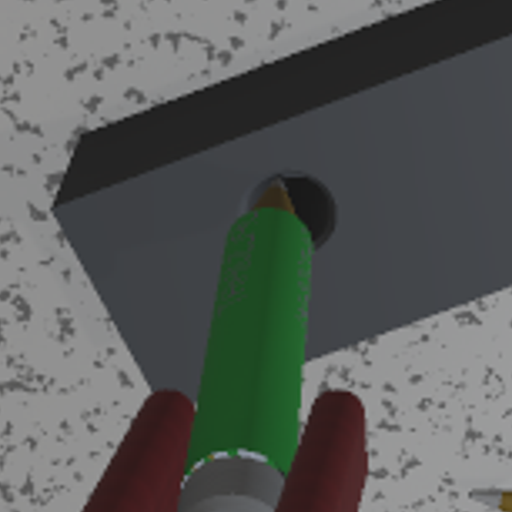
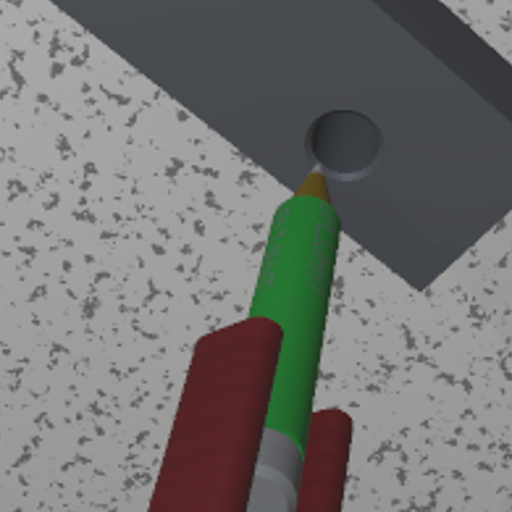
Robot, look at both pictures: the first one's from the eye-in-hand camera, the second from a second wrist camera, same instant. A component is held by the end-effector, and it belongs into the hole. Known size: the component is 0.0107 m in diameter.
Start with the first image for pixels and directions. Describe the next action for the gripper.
Shift the component 1.9 mm to the right and 5.1 mm further from the camera. Then slide it straight in.
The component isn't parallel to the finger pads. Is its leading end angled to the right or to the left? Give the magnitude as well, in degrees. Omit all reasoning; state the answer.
6.4° left
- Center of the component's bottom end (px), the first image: (277, 181)
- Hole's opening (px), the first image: (288, 214)
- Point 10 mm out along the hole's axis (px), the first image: (284, 245)
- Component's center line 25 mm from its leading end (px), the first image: (267, 262)
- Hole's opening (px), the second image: (344, 145)
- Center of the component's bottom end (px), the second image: (318, 166)
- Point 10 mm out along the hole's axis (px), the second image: (339, 172)
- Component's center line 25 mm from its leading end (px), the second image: (303, 240)
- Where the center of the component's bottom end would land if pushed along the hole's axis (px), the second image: (319, 163)
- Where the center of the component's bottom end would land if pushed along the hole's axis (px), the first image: (277, 178)
